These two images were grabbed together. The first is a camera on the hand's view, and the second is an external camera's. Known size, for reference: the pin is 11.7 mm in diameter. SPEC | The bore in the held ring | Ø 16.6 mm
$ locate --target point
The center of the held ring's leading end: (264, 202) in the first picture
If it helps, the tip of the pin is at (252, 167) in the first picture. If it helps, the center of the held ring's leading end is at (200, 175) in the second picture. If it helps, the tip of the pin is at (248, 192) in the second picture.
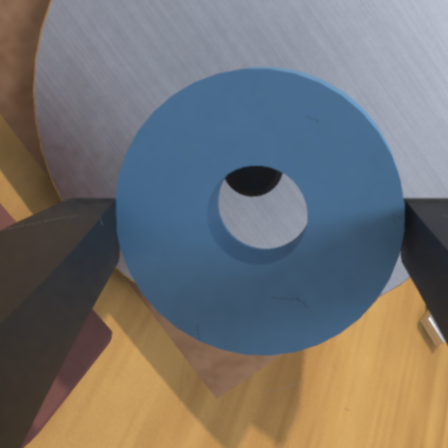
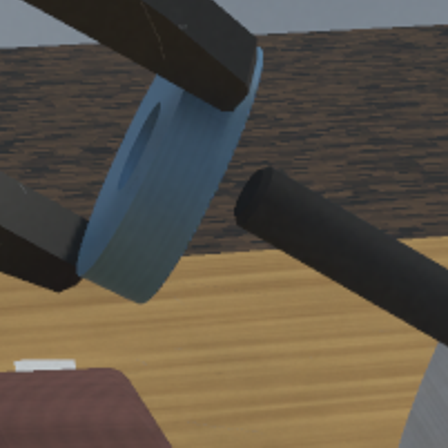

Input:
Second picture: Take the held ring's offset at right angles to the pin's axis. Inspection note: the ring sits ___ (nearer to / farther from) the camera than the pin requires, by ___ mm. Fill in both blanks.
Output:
Nearer to, 5.0 mm
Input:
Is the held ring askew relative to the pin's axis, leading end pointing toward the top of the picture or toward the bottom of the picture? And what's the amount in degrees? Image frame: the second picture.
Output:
4 deg up
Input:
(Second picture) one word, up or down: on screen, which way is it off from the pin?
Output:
down
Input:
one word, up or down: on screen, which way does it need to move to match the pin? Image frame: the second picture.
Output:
up
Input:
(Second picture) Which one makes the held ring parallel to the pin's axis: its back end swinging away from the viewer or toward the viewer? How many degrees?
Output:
5 deg toward
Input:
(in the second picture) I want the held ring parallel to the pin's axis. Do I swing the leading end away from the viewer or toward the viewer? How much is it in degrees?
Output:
5 deg away
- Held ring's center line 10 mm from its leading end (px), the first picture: (258, 213)
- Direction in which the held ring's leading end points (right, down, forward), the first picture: [0.12, -0.14, 0.98]
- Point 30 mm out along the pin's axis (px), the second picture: (99, 106)
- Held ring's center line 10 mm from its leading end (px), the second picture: (147, 150)
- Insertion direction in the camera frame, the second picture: [0.85, 0.51, 0.16]
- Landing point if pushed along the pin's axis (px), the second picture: (250, 204)
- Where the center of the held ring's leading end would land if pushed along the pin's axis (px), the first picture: (264, 192)
